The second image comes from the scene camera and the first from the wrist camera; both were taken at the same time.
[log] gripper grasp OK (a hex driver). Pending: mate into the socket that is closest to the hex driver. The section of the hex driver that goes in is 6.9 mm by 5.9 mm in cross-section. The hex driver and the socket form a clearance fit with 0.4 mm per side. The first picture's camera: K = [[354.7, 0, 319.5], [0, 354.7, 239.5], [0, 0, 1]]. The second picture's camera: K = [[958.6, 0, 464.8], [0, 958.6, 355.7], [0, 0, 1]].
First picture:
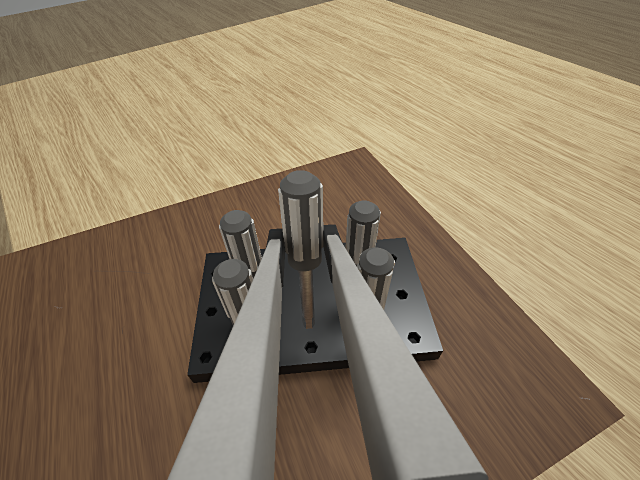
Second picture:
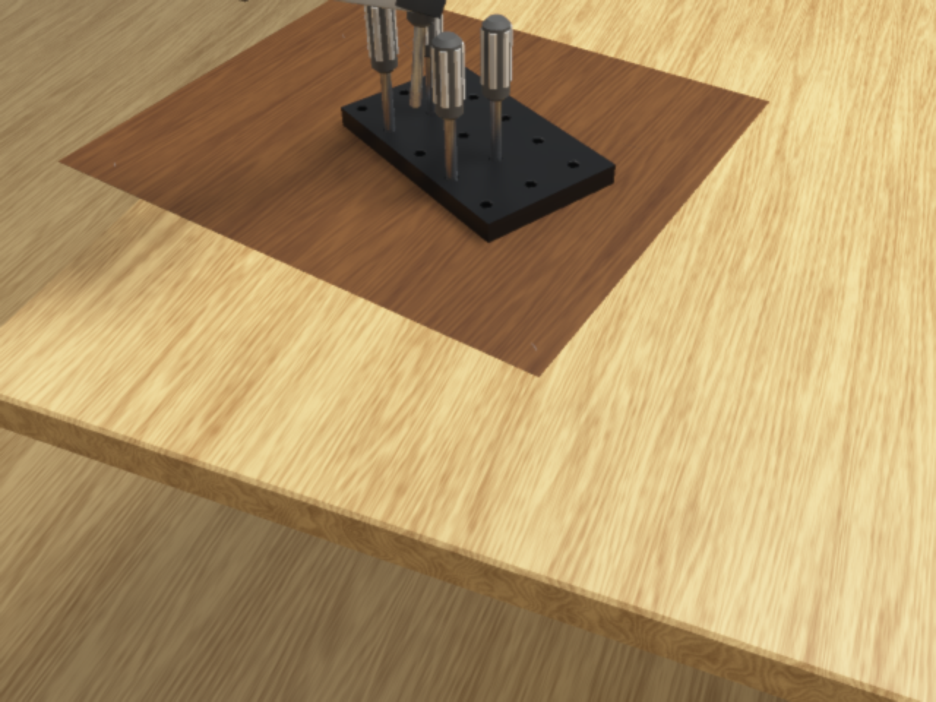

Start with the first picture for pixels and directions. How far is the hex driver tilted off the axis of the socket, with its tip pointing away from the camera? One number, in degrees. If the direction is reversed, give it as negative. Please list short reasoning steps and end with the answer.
If it were straight, the hex driver would be seen about 28° from end-on
It's seen about 35° from end-on
Its top leans 35 - 28 = 7° farther from the camera, so its tip points closer to the camera
Answer: -7
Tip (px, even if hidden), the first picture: [308, 324]
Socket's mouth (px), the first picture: [311, 347]
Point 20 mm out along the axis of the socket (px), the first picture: [310, 332]
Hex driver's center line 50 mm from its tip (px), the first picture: [305, 262]
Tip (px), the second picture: [415, 105]
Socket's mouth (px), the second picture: [419, 152]
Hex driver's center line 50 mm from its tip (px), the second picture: [420, 23]
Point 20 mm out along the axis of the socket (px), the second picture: [418, 124]
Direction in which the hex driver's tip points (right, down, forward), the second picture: [-0.09, 0.75, 0.65]
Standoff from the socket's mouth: 32.6 mm
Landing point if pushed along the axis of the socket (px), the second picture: [418, 153]
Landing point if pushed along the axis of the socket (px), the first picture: [311, 348]
